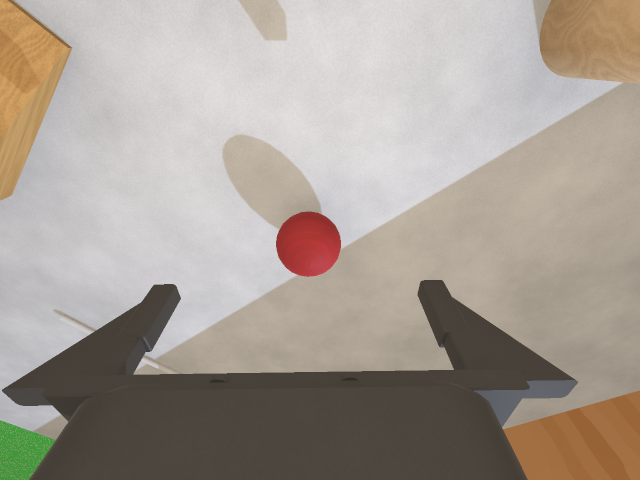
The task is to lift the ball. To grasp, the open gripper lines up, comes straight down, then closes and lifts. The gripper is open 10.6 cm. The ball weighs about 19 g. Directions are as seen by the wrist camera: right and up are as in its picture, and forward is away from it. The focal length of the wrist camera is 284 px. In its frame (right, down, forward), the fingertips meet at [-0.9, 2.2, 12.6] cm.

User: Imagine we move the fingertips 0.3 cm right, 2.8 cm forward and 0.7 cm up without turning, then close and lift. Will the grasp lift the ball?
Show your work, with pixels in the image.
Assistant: Open fingertips: [209, 269] and [406, 266]
Their height above the table: 4.1 cm
Way in: clear.
Between the pads: nothing. They close 0.2 cm short of it.
Answer: No.
